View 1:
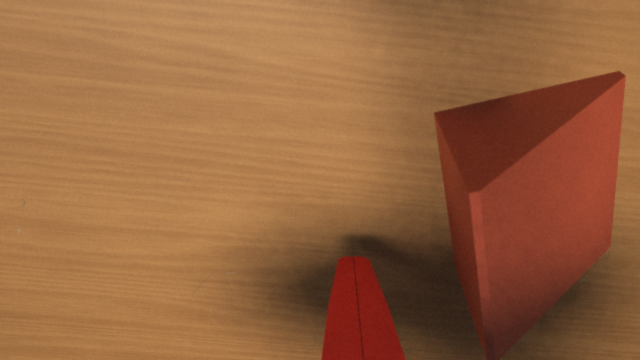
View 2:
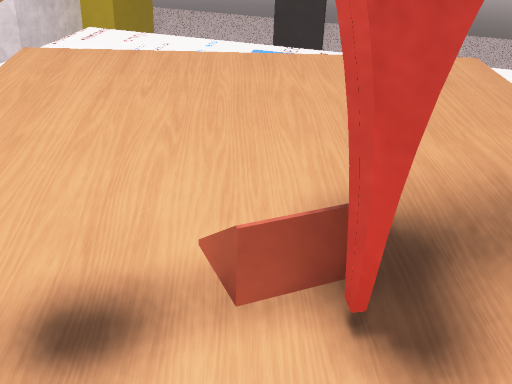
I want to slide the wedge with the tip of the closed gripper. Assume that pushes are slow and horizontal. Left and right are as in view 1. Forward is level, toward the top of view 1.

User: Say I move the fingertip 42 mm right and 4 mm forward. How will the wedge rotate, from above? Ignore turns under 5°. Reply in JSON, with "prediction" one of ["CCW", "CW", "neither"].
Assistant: {"prediction": "CCW"}

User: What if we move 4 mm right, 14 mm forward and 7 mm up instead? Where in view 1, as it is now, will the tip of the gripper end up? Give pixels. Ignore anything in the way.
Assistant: [375, 241]

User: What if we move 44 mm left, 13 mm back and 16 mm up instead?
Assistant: [183, 343]
